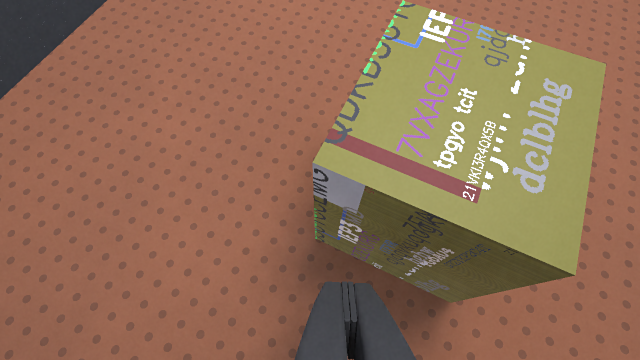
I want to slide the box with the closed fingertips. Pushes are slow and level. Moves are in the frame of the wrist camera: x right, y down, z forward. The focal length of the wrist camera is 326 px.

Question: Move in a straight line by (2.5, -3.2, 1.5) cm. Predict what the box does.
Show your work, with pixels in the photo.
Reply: The push goes from (346, 299) to (403, 211).
In the photo, it goes mostly up.
The center of mass is at (429, 169). Projected to the push's height, it's at (432, 165).
The push's line passes through the center of mass.
Pushing up, through the center of mass, slides it with almost no turn.
Answer: It slides along with almost no turn.

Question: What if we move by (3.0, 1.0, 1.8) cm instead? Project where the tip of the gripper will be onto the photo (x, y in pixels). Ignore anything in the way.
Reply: (411, 306)

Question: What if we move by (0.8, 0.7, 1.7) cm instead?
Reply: (362, 302)

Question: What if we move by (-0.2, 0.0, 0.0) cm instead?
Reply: (341, 299)

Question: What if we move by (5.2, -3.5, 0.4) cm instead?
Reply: (478, 204)

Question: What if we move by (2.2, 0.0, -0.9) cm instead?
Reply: (409, 308)

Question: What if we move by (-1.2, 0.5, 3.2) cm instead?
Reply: (314, 284)
